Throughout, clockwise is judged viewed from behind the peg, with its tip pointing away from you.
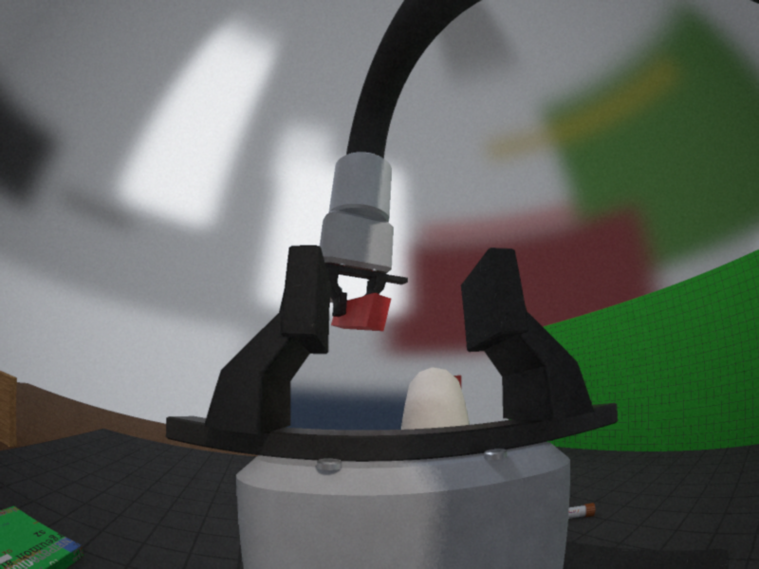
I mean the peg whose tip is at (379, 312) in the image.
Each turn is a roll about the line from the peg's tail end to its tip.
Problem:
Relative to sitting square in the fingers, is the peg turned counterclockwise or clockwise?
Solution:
Counterclockwise
